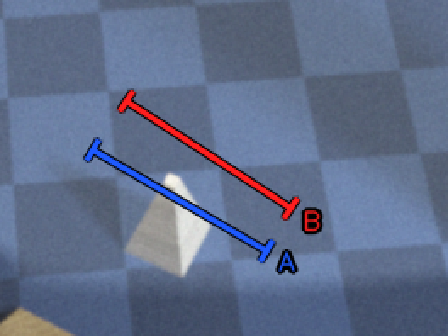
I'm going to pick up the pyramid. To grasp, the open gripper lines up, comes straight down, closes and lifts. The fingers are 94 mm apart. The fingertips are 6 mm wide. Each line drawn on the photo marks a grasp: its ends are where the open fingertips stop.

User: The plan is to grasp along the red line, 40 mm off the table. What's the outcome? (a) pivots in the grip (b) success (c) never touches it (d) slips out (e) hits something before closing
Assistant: c
